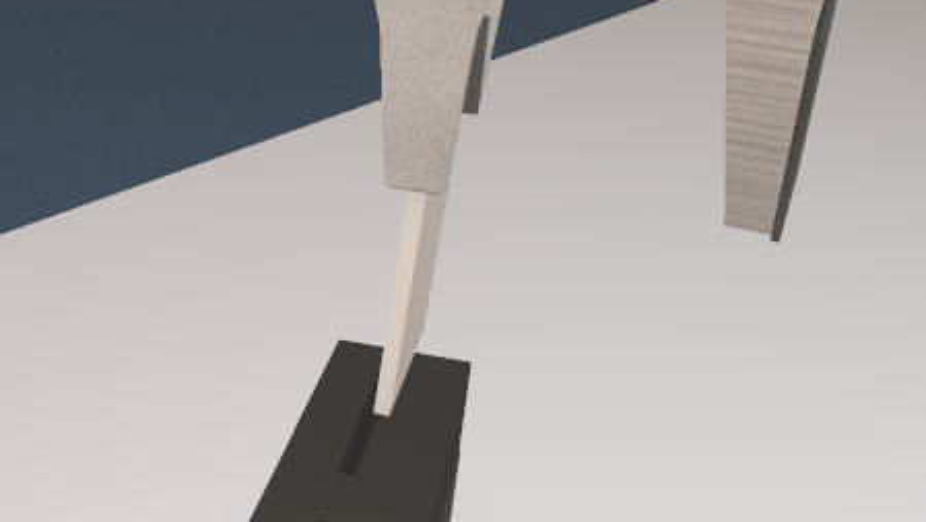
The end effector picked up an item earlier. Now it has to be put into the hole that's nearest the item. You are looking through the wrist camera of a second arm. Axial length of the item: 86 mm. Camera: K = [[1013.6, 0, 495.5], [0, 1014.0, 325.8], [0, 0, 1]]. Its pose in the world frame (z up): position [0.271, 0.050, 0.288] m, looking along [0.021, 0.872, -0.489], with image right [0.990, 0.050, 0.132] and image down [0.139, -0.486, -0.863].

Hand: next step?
Swing the item's back end 3° left and 5° closer to the camera, pivoting on its bottom. Shift the item 7.8 mm left and 0.6 mm farther from the camera. Then guide it straight in.
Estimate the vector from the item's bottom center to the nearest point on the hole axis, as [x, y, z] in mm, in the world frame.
[-7.8, -0.2, 0.0]
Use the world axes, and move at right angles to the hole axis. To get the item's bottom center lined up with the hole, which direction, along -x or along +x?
-x
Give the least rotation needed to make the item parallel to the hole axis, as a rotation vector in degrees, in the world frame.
[5, -3, 0]
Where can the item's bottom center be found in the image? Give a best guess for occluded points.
[400, 368]
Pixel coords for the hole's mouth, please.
[369, 415]
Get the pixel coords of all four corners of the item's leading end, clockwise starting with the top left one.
[410, 328], [423, 330], [389, 416], [373, 413]
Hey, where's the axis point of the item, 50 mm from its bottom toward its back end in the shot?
[428, 204]
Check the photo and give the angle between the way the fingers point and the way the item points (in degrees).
6°
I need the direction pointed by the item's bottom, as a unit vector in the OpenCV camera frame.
[-0.19, 0.89, 0.41]
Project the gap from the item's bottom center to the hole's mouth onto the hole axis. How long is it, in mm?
17.8 mm
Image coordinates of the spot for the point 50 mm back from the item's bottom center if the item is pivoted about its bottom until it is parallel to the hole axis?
[416, 209]
